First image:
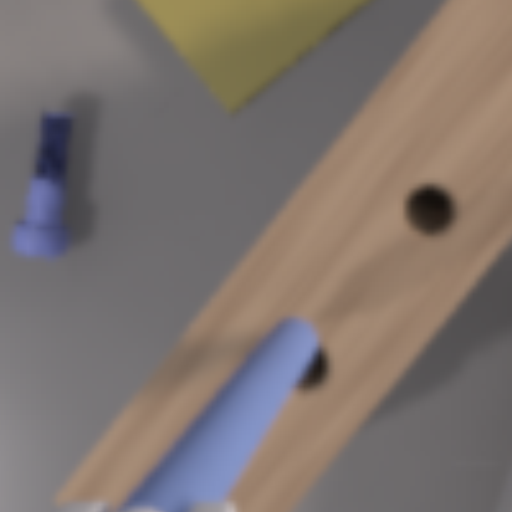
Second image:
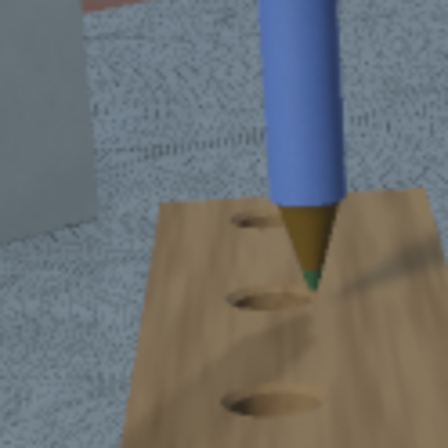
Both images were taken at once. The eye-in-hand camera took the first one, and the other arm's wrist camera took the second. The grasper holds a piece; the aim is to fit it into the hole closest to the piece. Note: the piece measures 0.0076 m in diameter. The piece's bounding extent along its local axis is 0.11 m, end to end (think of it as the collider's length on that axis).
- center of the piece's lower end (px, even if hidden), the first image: (300, 330)
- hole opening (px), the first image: (303, 367)
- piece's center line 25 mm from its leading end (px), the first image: (276, 363)
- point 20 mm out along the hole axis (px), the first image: (285, 396)
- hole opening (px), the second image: (272, 296)
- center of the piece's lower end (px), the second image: (313, 290)
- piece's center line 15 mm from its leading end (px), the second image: (305, 140)
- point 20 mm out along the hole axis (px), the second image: (260, 100)
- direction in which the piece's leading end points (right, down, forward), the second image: [0.04, 0.94, 0.34]
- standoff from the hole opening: 1.8 mm
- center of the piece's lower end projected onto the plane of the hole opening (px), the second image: (314, 308)
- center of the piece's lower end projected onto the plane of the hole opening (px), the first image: (302, 328)
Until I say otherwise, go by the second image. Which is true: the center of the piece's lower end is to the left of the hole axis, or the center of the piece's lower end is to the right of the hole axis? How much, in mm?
right, 4.1 mm
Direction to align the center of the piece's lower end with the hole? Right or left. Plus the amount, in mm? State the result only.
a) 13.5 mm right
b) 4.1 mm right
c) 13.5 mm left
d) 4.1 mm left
d
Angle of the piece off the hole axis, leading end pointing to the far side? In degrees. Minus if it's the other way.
0
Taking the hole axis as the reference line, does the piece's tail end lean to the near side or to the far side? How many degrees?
0 degrees
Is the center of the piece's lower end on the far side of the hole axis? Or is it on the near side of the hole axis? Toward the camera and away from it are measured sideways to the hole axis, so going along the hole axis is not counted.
near side
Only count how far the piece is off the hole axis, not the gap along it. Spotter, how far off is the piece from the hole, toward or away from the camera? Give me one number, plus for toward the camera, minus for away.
+4.9 mm
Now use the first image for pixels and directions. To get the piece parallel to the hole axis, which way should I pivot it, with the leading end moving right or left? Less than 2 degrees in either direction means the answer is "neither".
neither
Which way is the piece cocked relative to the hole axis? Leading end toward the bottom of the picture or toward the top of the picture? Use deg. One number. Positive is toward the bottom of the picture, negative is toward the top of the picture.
0
